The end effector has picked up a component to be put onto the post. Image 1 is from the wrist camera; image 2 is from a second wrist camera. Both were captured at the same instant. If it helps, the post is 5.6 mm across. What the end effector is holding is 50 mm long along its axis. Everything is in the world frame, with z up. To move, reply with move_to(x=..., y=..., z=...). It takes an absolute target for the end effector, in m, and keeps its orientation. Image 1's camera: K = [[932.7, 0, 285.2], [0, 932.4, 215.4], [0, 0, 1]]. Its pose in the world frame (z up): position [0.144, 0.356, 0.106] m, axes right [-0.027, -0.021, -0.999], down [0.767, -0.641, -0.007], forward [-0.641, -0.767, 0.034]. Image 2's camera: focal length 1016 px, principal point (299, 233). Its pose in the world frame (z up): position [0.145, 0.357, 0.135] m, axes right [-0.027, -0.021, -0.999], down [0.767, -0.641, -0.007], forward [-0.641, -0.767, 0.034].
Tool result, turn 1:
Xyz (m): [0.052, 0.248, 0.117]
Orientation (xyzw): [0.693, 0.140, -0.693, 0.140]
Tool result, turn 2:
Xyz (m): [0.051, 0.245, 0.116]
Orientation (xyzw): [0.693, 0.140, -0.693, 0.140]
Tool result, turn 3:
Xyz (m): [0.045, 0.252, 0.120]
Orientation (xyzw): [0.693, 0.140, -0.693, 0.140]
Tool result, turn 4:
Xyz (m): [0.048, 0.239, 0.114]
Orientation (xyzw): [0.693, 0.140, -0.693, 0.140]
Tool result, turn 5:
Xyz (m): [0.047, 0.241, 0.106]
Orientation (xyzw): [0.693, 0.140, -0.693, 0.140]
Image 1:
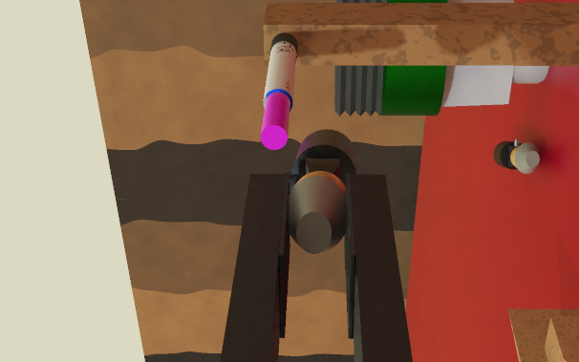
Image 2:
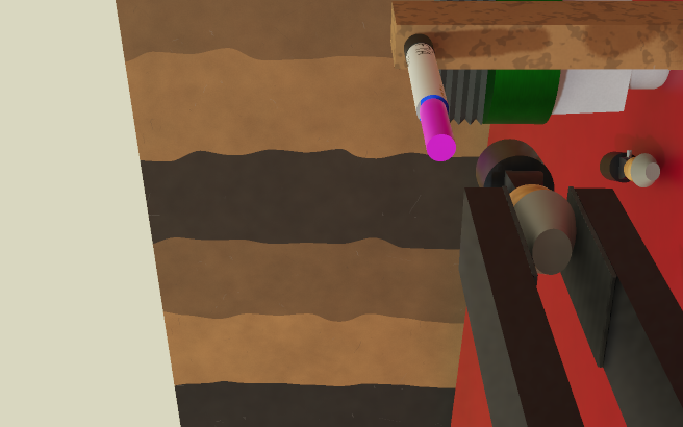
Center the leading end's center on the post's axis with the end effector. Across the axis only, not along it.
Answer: move_to(x=0.047, y=0.240, z=0.117)

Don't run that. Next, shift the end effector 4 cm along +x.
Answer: move_to(x=0.087, y=0.241, z=0.106)

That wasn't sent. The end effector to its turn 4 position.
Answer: move_to(x=0.048, y=0.239, z=0.114)
